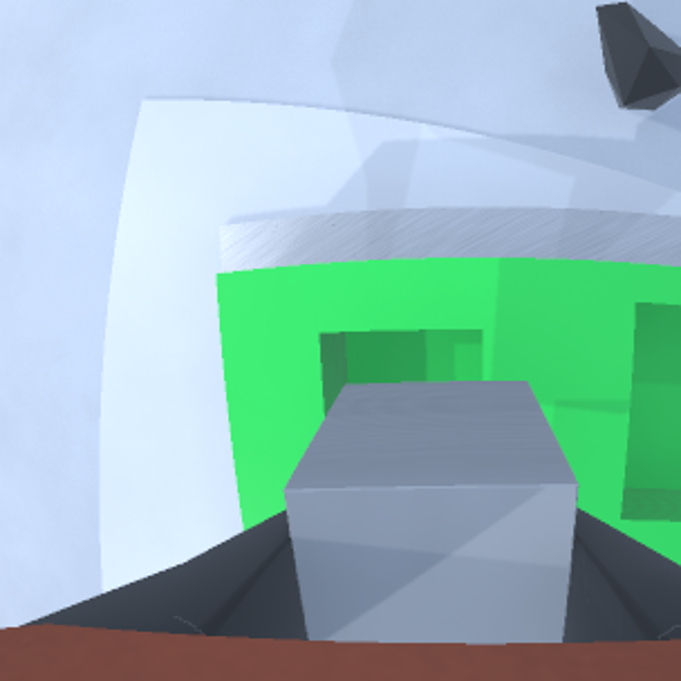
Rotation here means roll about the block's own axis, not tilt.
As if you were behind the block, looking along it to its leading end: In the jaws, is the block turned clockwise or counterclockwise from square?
Counterclockwise
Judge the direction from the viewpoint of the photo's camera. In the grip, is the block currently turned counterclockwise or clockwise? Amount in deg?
2 degrees counterclockwise
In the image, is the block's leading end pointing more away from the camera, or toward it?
Away
